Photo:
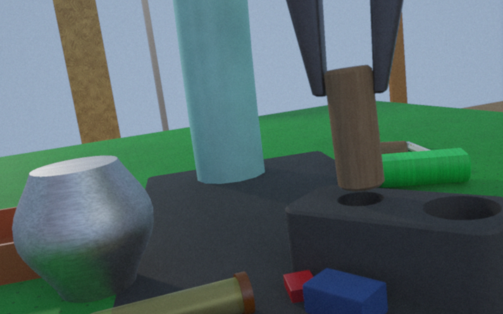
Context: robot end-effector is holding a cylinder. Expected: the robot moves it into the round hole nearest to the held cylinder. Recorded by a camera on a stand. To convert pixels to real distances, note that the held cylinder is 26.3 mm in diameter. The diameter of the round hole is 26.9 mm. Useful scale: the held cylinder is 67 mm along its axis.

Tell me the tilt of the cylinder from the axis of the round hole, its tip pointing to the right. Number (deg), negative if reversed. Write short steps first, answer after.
Tip at [361, 185]
50 mm back along its center line: [351, 99]
If it were straight, that would be at [354, 98]
The difference has a component of 3.2 px to the left
At about 1.84 px/mm, that's 3.2 / 1.84 = 1.7 mm
Its tail end leans asin(1.7 / 50) = 2° that way, so its tip points to the right
Answer: +2
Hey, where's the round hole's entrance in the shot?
[360, 198]
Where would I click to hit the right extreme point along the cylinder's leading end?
[381, 183]
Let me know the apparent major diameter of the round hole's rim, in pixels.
47
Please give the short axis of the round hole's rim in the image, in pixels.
14
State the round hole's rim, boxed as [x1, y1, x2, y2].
[337, 191, 384, 206]
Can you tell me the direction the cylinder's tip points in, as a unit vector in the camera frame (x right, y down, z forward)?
[0.15, 0.97, 0.19]
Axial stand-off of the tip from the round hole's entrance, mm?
7.8 mm
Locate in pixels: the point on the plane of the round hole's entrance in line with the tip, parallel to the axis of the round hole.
[362, 198]
